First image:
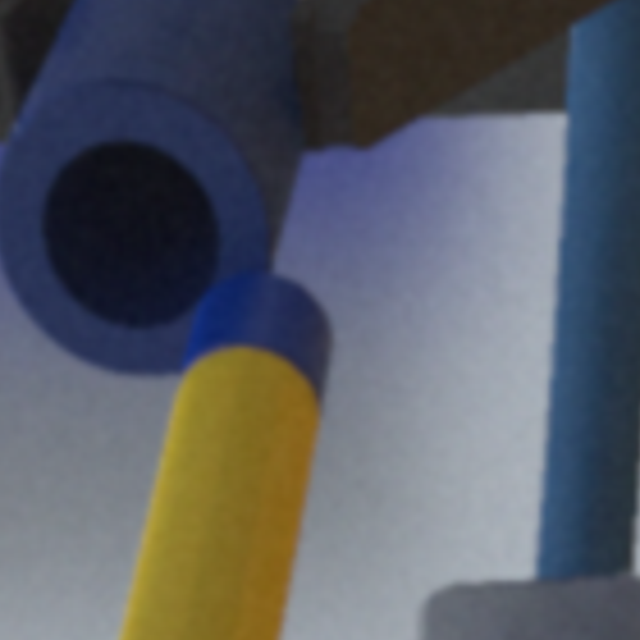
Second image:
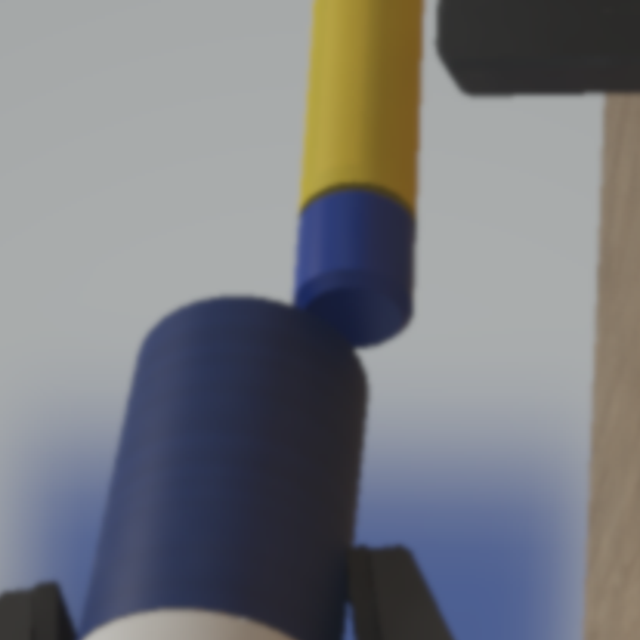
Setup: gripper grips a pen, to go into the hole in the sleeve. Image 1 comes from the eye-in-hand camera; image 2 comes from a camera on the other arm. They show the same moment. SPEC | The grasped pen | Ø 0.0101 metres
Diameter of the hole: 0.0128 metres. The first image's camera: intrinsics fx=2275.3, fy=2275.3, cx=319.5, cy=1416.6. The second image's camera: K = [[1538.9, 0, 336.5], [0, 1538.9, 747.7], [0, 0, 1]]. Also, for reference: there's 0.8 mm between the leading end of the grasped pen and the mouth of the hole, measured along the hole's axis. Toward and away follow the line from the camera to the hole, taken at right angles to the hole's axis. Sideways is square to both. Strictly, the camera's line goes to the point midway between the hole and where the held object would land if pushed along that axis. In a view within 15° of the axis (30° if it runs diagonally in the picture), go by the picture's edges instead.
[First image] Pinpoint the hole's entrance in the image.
(131, 237)
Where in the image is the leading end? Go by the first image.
(265, 330)
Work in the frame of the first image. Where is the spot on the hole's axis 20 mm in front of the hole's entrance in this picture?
(82, 366)
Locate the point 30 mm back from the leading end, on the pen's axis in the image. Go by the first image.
(207, 608)
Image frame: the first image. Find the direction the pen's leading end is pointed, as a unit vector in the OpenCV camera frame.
[0.11, -0.85, 0.52]
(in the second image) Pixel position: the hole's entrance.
(252, 382)
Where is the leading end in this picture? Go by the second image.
(352, 319)
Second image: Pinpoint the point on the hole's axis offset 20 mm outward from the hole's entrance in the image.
(277, 226)
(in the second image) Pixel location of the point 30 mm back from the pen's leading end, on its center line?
(366, 45)
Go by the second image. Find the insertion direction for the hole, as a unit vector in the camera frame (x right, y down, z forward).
[-0.08, 0.85, -0.52]
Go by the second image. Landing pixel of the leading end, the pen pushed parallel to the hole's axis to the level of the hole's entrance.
(351, 326)
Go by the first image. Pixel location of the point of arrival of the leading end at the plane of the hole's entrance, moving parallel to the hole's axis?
(266, 325)
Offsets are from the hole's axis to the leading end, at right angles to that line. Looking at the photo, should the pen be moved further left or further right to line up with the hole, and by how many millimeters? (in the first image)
Further left, 10.9 mm
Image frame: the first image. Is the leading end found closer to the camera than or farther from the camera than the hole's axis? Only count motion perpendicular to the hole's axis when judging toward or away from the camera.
Farther
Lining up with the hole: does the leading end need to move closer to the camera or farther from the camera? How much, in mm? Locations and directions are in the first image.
Closer, 2.1 mm
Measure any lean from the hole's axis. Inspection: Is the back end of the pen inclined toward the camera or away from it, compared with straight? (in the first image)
The back end is inclined 9° away from the camera.
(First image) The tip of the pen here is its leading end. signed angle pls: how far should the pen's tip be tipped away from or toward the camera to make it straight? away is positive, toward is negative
+9°
